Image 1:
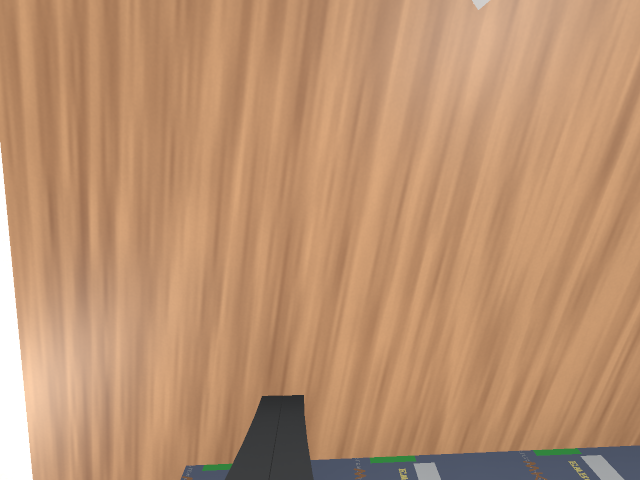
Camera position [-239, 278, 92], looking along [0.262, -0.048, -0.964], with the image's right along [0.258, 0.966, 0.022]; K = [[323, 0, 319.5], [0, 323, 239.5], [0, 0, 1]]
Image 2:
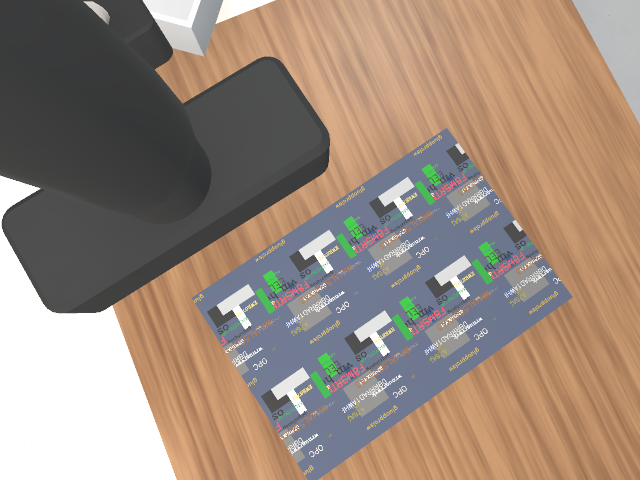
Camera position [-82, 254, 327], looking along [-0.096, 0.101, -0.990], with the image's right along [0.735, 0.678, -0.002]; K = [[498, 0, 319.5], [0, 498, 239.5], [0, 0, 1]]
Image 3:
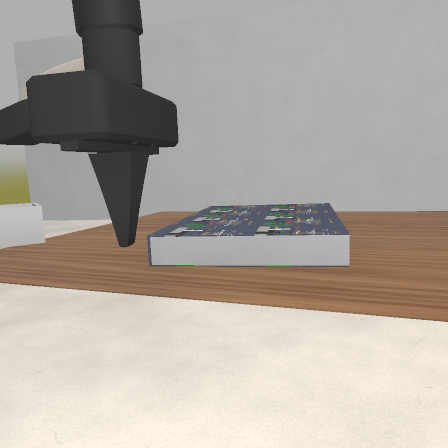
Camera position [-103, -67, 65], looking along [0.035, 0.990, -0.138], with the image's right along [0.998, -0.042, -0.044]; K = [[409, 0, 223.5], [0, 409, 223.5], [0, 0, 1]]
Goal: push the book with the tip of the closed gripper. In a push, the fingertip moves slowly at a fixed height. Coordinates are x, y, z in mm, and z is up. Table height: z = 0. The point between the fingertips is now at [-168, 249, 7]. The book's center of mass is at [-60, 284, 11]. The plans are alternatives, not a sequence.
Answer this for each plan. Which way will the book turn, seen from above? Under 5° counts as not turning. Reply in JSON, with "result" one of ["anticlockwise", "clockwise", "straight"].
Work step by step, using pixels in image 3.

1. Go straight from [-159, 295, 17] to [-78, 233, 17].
Center of mass: [259, 227]
Path: [145, 224] to [243, 230]
Looking along the push, its line passes 52 mm right of the center of mass.
Pushing on the right turns it counterclockwise.
Answer: {"result": "anticlockwise"}

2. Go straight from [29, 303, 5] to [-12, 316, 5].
Center of mass: [259, 227]
Path: [352, 226] to [304, 226]
Looking along the push, its line passes 45 mm right of the center of mass.
Pushing on the right turns it counterclockwise.
Answer: {"result": "anticlockwise"}

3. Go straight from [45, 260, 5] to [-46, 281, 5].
Center of mass: [259, 227]
Path: [389, 232] to [276, 233]
The line of the push goes through the center of mass.
That leaves almost no lever to turn it.
Answer: {"result": "straight"}

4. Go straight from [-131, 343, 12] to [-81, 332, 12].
Center of mass: [259, 227]
Path: [180, 221] to [231, 220]
Looking along the push, its line passes 41 mm left of the center of mass.
Pushing on the left turns it clockwise.
Answer: {"result": "clockwise"}

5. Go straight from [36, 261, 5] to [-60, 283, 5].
Center of mass: [259, 227]
Path: [378, 232] to [259, 233]
Looking along the push, its line passes 1 mm left of the center of mass.
That leaves almost no lever to turn it.
Answer: {"result": "straight"}
